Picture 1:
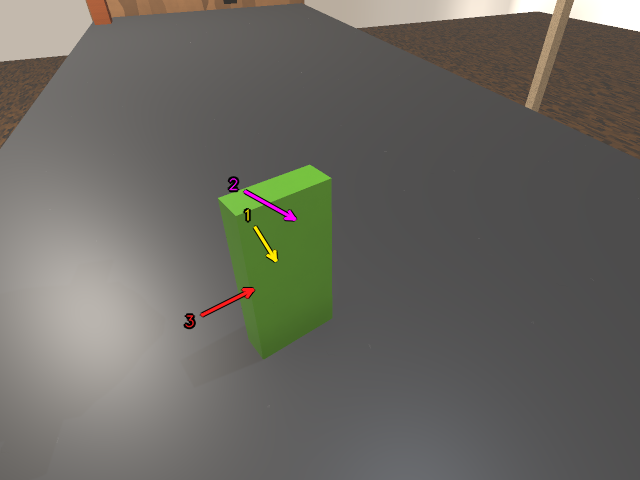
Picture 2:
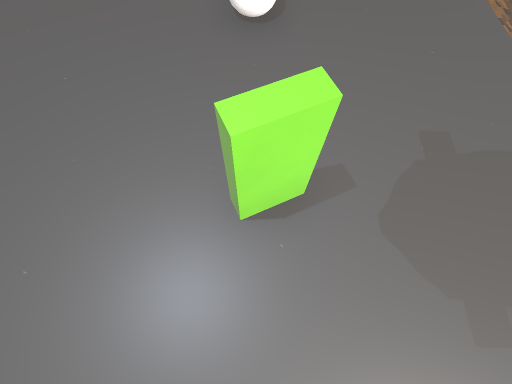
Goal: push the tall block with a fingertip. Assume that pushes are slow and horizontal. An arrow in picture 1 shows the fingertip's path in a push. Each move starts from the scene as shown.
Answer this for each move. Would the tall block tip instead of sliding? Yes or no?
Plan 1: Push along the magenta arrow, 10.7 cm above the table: Yes
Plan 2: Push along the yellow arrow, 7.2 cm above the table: Yes
